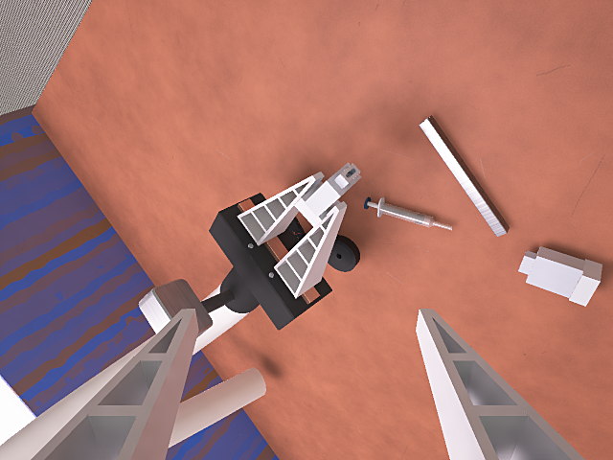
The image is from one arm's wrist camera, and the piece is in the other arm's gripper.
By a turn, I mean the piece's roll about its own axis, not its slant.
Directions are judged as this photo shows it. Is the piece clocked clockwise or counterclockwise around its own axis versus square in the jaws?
counterclockwise
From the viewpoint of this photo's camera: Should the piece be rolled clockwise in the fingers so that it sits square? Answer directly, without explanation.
yes
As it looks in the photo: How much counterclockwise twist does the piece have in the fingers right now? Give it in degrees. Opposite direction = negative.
+10.2
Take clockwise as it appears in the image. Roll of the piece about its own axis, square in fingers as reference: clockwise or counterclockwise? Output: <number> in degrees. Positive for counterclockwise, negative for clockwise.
+10.2
